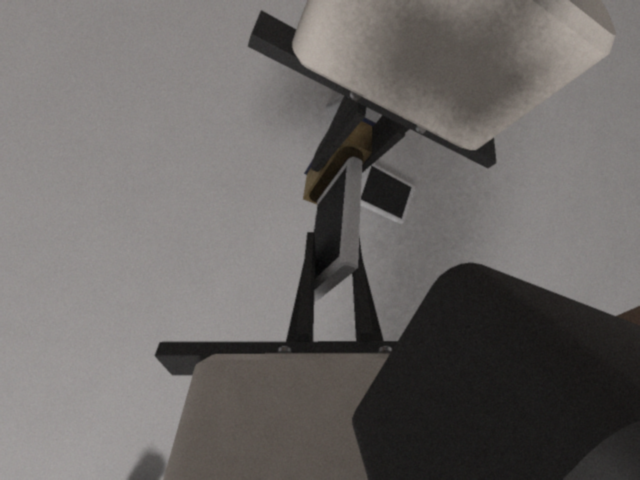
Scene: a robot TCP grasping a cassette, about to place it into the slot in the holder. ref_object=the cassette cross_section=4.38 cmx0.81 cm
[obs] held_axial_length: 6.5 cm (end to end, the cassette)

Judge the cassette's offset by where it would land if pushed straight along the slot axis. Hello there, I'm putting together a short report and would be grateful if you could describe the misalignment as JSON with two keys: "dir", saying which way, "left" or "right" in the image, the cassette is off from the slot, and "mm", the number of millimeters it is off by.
{"dir": "right", "mm": 3}
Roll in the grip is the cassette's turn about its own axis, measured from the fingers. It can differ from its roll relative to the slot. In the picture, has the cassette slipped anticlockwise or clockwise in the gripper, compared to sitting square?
clockwise
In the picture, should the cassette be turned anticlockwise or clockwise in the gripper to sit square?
anticlockwise
